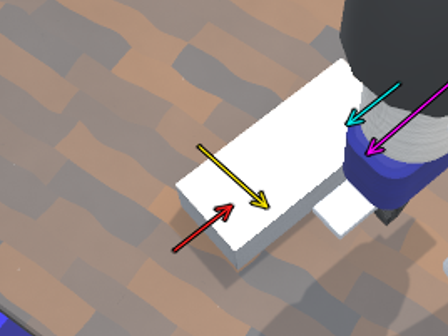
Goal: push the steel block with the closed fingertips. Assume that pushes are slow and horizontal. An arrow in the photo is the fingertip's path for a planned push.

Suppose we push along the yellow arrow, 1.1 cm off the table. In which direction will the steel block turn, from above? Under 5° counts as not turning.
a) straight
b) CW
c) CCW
c
